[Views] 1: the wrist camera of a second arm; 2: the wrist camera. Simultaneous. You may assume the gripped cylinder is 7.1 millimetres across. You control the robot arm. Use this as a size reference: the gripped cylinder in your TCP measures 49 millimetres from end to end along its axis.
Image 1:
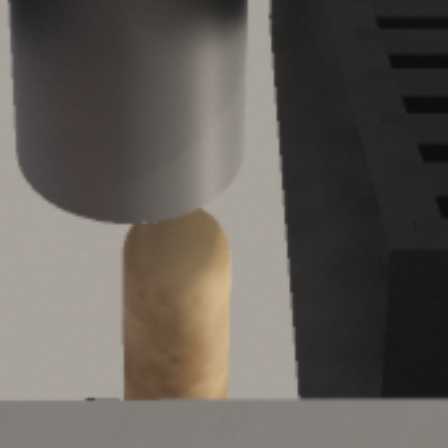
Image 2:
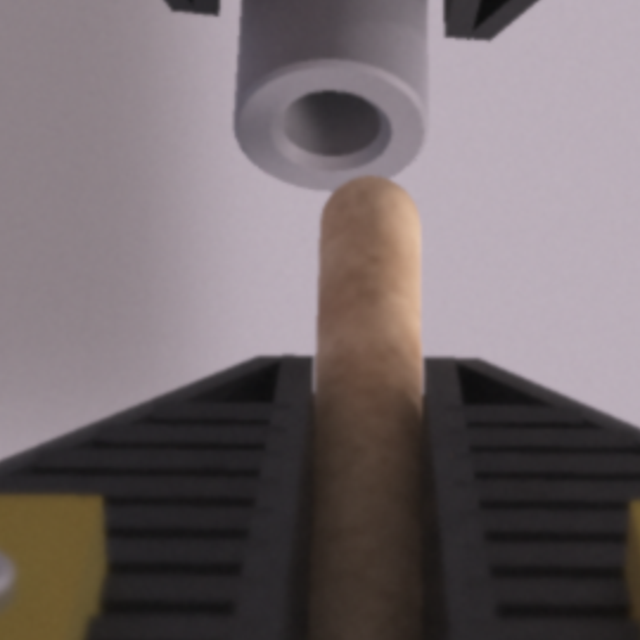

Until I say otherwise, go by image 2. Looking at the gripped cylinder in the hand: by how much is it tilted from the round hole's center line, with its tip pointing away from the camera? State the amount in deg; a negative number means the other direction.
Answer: +0.1
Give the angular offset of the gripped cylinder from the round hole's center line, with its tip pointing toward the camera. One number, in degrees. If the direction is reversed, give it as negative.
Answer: -0.1
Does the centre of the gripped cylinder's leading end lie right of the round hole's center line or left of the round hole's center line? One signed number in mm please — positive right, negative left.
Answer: +2.9
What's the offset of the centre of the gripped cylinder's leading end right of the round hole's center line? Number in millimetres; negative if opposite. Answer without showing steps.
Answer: +2.9
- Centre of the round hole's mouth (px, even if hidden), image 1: (130, 150)
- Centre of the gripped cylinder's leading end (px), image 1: (176, 216)
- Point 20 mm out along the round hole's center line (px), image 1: (133, 374)
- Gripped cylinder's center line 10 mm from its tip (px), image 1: (175, 328)
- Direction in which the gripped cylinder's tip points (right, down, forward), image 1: [0.00, -0.84, -0.54]
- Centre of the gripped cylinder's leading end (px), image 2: (370, 188)
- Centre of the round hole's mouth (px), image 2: (331, 131)
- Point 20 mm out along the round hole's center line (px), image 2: (325, 354)
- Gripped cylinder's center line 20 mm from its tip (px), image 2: (367, 420)
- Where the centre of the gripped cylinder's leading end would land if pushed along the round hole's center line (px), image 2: (371, 132)
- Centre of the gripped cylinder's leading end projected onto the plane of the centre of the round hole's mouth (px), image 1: (176, 153)
